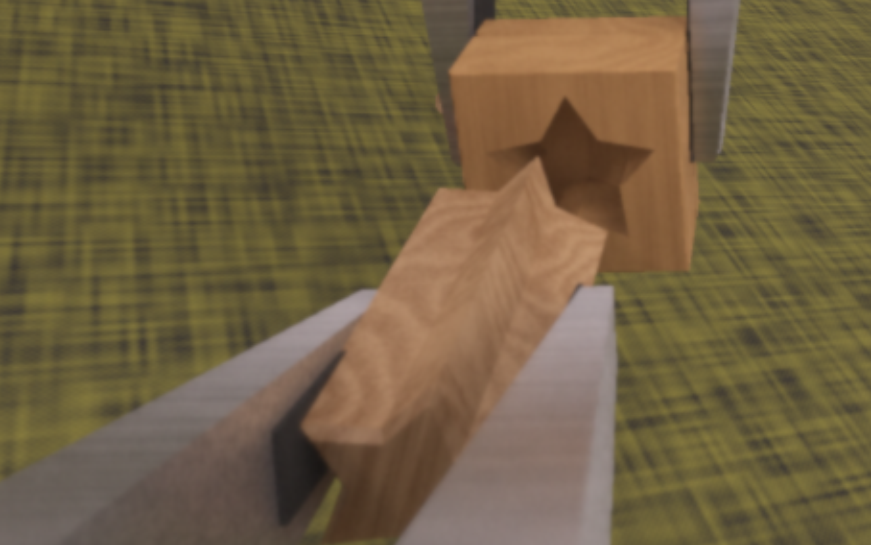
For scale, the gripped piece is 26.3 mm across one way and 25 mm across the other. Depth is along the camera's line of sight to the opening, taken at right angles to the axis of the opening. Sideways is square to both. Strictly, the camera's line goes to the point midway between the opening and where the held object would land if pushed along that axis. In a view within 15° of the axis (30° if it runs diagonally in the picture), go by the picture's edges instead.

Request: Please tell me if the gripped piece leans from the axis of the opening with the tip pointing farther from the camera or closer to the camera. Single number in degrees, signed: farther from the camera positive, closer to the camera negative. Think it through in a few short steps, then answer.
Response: Tip at (519, 229)
50 mm back along its center line: (422, 457)
If it were straight, that would be at (418, 469)
The difference has a component of 12.7 px closer to the camera
At about 7.0 px/mm, that's 12.7 / 7.0 = 1.8 mm
Its back end leans asin(1.8 / 50) = 2° that way, so its tip points farther from the camera
So: 2
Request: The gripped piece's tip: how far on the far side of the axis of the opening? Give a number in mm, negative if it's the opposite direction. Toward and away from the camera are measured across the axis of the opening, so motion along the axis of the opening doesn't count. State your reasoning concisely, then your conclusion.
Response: Tip at (519, 229), opening at (572, 176)
Gap along the axis ≈ 11.9 mm
Pushed straight in, it lands at (535, 191)
Its miss has a component of 26.6 px farther from the camera
Scale that way ≈ 5.3 px/mm
Offset = 26.6 / 5.3 = 5.0 mm
So: 5.0
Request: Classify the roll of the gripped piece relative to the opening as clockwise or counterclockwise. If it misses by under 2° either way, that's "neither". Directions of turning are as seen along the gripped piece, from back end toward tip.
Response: clockwise
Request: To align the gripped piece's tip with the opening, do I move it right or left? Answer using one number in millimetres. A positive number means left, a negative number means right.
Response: -4.7
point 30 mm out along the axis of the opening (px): (533, 282)
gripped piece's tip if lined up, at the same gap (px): (558, 214)
